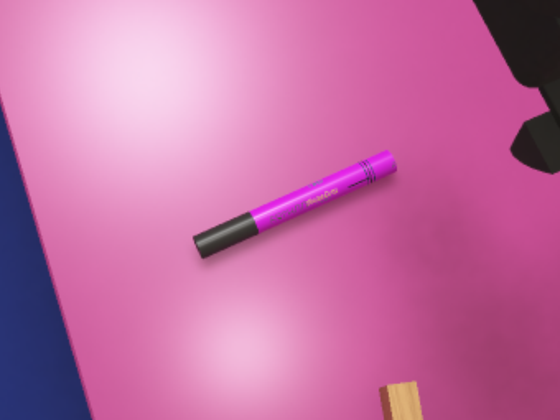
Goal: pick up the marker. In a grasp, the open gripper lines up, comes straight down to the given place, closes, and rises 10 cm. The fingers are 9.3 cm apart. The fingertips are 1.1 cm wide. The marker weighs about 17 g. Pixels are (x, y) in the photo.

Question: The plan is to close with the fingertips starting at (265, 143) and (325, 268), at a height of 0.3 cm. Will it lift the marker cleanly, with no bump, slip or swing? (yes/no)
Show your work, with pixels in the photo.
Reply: Way in: clear.
The fingers overlap it by 1.3 cm from their tips.
Width at the pads: 1.5 cm
Once gripped, the pads press on it head-on.
Weight: about 17 g
Center of mass: (294, 204), 0.1 cm horizontally from the middle of where it's gripped
The pads can hold that.
Answer: yes
